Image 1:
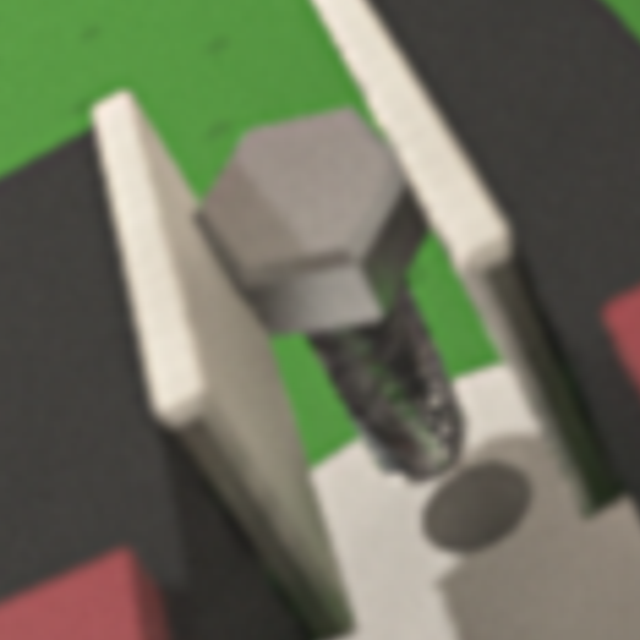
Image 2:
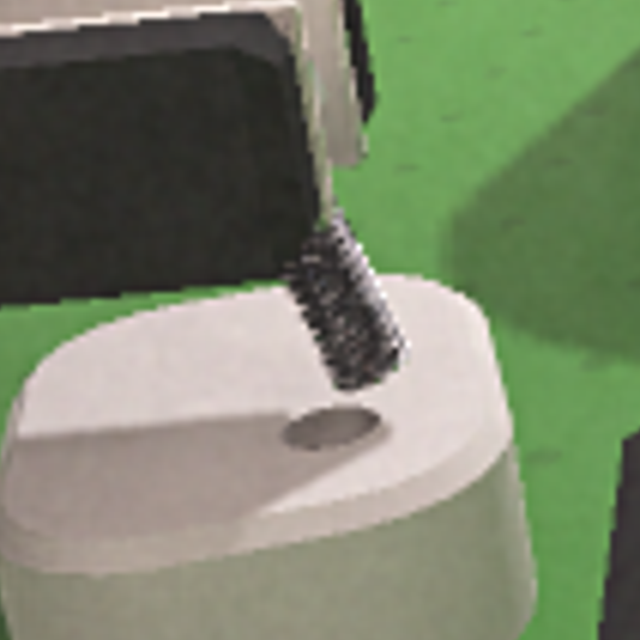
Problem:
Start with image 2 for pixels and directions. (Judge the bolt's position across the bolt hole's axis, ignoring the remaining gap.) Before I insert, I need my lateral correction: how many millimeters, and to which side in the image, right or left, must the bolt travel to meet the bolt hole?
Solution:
3.5 mm, left
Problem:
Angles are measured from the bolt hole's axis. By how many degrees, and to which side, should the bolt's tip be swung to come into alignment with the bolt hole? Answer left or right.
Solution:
15 degrees, left
